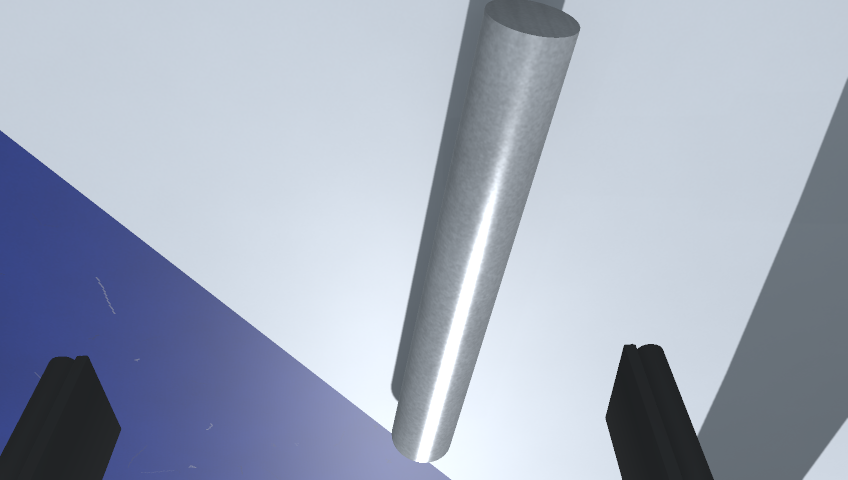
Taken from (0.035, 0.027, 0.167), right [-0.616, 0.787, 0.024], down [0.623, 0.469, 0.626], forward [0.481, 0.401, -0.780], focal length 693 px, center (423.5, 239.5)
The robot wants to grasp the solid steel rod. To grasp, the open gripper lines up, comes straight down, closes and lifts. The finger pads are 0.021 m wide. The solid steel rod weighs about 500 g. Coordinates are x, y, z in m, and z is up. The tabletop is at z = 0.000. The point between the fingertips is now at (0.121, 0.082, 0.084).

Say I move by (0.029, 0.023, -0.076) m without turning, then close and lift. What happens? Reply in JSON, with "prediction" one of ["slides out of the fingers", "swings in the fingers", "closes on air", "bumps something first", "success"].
{"prediction": "success"}

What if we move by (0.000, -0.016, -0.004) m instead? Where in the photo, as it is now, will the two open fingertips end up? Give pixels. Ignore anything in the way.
(27, 341) and (548, 330)
